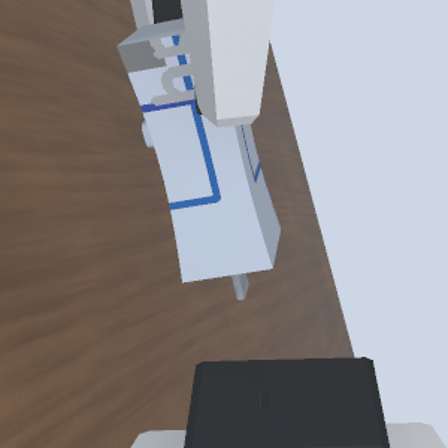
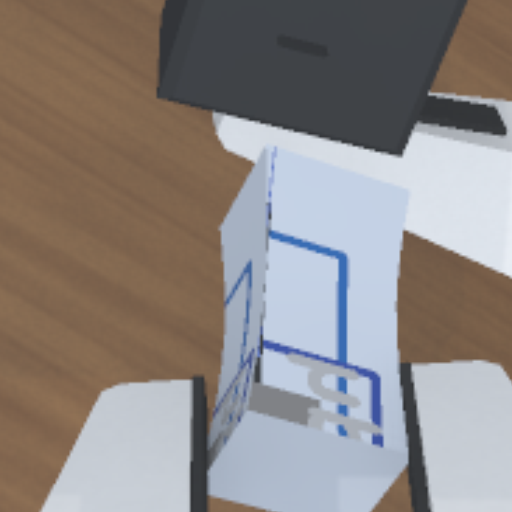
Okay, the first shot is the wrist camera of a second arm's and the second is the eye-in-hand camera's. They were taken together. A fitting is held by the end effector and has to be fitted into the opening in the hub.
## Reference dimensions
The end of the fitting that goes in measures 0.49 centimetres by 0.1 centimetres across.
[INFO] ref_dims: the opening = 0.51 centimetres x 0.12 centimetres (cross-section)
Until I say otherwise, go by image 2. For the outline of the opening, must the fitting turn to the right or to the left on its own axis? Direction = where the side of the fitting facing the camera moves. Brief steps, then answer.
Across its tip, its midline runs from (289, 158) to (342, 175)
Matched to the opening, that would run from (288, 159) to (343, 173)
So it's rolled about 5° to the right
=> left
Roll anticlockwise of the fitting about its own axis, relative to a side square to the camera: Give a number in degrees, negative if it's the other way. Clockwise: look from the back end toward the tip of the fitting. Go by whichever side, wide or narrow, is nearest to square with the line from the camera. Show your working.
Across its tip, its midline runs from (289, 158) to (342, 175)
Square to the camera, that would run from (287, 165) to (344, 167)
So it's rolled about 21° clockwise
=> -21
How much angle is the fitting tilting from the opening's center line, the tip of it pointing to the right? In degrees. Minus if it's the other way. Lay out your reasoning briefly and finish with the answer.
Tip at (315, 166)
30 mm back along its center line: (303, 464)
If it were straight, that would be at (337, 417)
The difference has a component of 38.0 px to the left
At about 14.32 px/mm, that's 38.0 / 14.32 = 2.7 mm
Its back end leans asin(2.7 / 30) = 5° that way, so its tip points to the right
=> 5
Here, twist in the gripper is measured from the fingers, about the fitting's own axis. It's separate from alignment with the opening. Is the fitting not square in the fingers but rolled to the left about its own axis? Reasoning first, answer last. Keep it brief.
Across its tip, its midline runs from (289, 158) to (342, 175)
Square in the fingers, that would run from (287, 166) to (344, 166)
So it's rolled about 25° to the right
=> no
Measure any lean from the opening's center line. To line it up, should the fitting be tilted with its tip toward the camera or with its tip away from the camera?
Tilt it 9° with its tip away from the camera.
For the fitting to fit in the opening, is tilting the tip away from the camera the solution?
Yes
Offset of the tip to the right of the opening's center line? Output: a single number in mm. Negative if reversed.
0.3
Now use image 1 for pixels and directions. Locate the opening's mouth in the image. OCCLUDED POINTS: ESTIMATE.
(264, 396)
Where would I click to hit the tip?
(243, 292)
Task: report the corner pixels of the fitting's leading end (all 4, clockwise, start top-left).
(241, 284), (249, 283), (244, 300), (237, 301)
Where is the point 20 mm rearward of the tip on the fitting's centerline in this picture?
(203, 128)
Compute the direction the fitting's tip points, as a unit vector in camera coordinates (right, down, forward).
[0.17, 0.87, 0.47]
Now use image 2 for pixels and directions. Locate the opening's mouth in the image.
(302, 46)
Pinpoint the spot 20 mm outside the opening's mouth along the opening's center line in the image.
(313, 176)
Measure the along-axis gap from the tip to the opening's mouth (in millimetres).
15.4 mm
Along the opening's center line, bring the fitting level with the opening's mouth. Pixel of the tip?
(307, 67)
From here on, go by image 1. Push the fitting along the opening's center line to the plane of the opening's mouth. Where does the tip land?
(248, 401)
